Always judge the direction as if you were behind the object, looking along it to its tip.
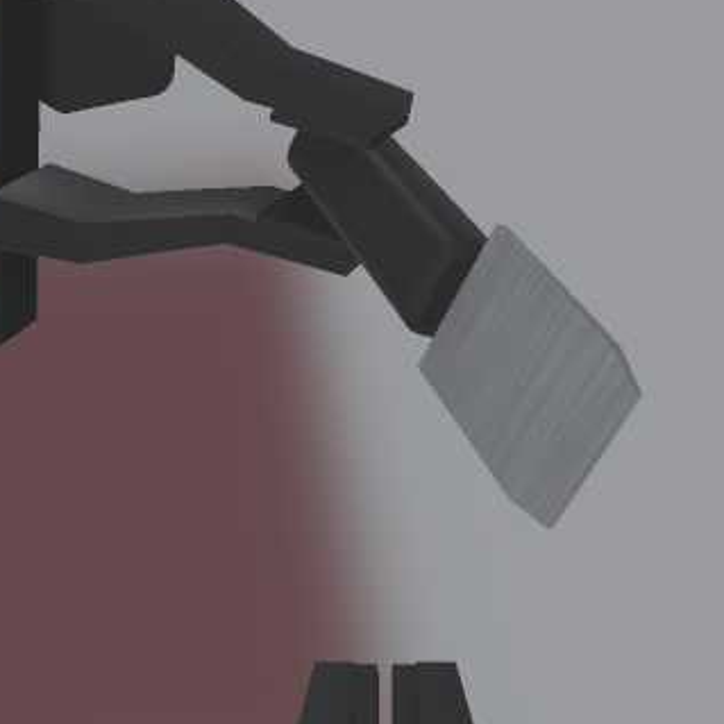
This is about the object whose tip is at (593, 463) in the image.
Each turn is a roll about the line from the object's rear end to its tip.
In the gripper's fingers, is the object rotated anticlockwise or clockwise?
anticlockwise
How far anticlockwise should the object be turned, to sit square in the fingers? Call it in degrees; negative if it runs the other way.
-16.9
